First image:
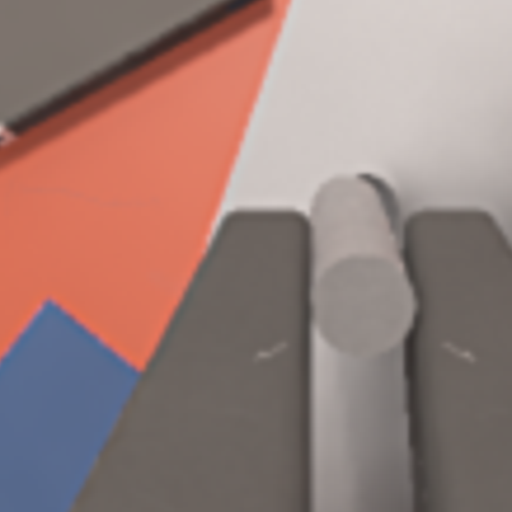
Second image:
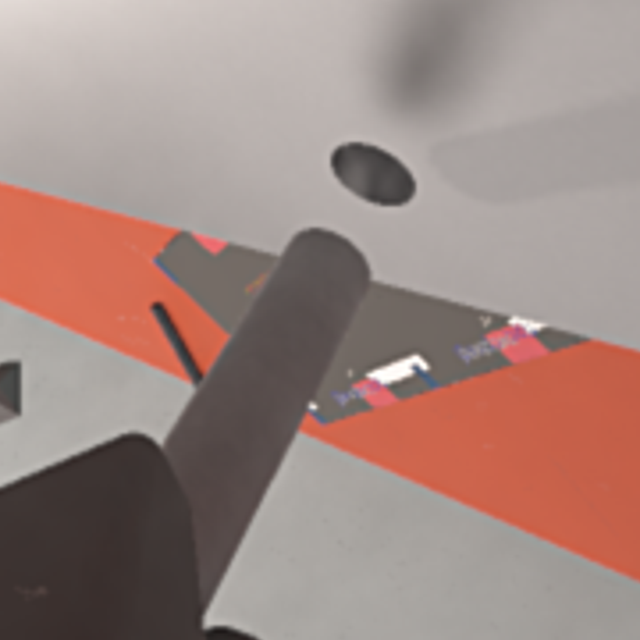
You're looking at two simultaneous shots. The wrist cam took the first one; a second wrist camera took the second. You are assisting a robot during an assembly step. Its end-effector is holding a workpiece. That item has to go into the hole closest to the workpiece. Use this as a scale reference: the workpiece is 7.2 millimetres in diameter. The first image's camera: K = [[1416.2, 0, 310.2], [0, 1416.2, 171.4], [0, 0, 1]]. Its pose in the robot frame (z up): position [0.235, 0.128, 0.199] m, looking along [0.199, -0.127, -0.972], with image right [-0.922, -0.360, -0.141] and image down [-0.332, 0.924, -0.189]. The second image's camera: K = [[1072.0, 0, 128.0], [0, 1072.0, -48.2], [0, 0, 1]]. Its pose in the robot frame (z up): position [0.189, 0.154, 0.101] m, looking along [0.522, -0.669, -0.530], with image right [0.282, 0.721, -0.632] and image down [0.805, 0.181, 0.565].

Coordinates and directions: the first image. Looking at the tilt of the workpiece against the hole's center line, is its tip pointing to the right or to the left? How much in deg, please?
Left, 12 degrees

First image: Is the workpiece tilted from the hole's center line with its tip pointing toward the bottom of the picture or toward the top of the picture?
Up

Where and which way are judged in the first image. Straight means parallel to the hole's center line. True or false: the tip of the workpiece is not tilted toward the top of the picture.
False

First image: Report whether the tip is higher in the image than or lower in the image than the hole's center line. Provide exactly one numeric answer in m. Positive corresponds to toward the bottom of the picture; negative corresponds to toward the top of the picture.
0.000

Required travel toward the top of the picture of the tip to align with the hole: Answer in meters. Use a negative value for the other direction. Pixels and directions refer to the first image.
0.000
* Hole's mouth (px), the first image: (363, 209)
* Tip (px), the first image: (346, 210)
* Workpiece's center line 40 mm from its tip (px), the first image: (360, 290)
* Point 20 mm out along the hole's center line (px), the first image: (327, 210)
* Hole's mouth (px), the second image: (372, 174)
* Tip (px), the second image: (328, 265)
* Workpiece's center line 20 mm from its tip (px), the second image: (222, 452)
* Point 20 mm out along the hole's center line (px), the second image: (278, 368)
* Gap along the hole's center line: 0.010 m
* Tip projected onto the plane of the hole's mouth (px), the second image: (372, 174)
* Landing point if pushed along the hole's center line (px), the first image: (363, 209)
